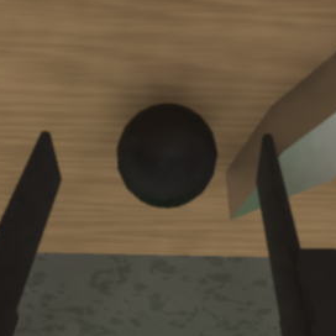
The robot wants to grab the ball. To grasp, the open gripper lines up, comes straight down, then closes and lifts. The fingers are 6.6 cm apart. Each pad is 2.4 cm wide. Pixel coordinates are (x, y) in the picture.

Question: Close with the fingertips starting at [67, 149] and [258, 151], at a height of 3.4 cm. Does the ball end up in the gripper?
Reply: No.
